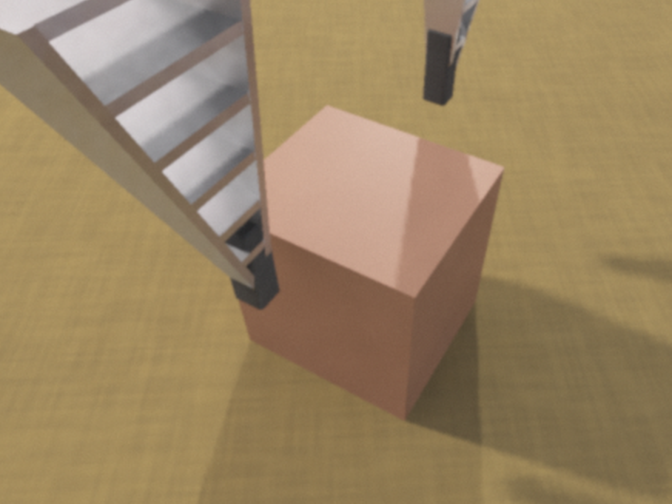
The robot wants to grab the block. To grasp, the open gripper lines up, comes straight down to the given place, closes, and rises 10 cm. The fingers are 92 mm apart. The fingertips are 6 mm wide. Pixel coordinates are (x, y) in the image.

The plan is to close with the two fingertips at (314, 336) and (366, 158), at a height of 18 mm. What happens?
A finger hits the block on the way in.
